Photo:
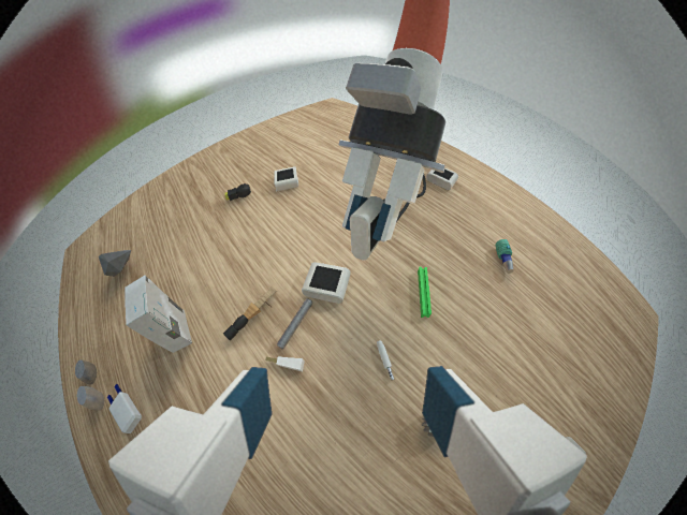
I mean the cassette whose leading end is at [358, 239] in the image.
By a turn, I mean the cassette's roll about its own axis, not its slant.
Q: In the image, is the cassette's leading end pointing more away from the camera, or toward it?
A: toward

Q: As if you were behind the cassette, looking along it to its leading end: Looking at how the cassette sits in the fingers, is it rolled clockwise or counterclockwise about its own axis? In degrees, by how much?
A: 6.2 degrees clockwise
